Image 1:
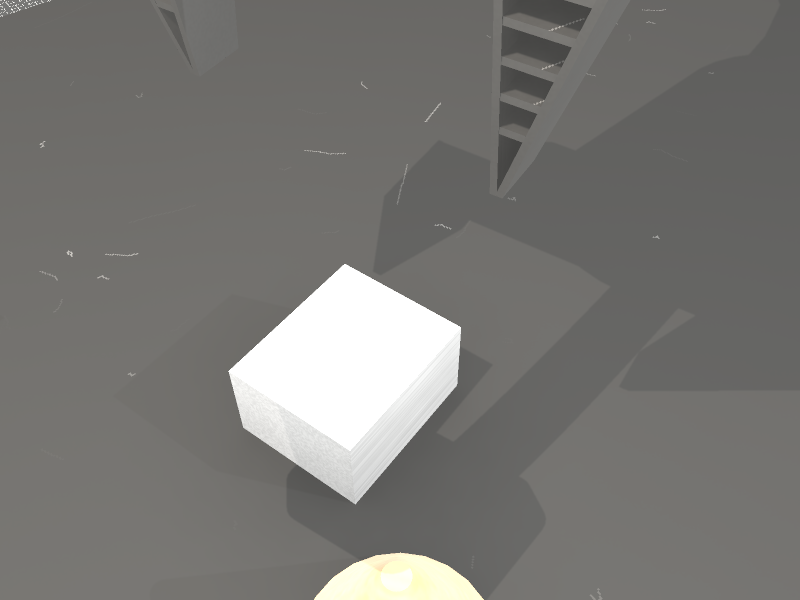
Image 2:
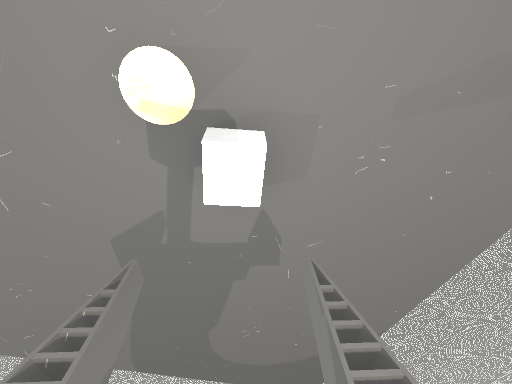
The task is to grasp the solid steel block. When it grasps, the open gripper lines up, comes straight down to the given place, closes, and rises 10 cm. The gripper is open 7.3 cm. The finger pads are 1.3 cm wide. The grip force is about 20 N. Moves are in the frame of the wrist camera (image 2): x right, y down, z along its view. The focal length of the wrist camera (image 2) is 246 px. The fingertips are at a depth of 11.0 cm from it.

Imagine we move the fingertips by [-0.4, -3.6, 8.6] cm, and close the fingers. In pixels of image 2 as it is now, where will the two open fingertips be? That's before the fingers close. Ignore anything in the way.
[186, 190] and [278, 189]

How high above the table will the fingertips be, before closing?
0.9 cm

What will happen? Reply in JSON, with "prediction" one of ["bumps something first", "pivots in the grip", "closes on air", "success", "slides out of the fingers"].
{"prediction": "success"}
